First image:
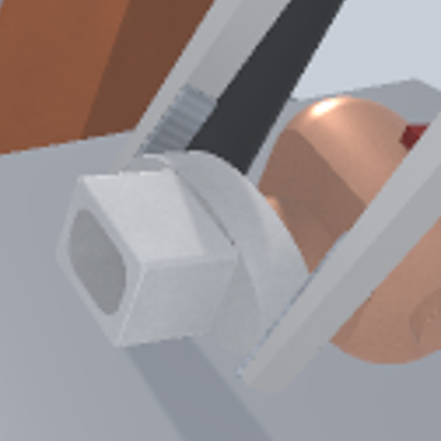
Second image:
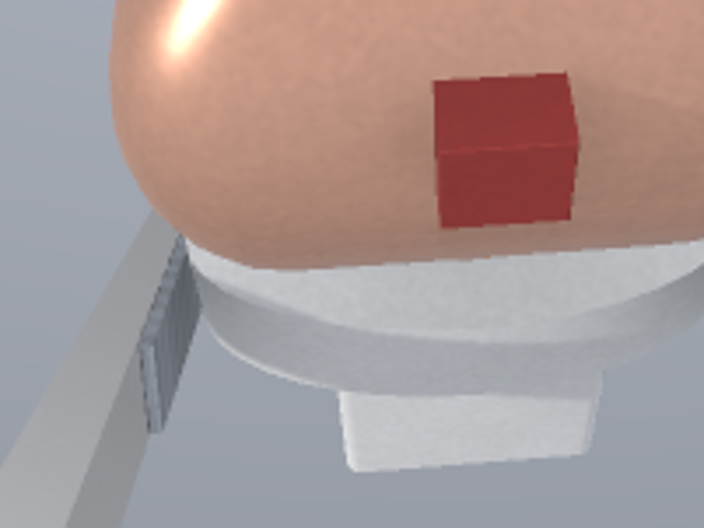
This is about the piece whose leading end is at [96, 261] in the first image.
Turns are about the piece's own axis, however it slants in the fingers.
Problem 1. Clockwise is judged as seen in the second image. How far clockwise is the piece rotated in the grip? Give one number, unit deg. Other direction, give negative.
-5
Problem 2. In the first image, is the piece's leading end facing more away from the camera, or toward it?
Toward
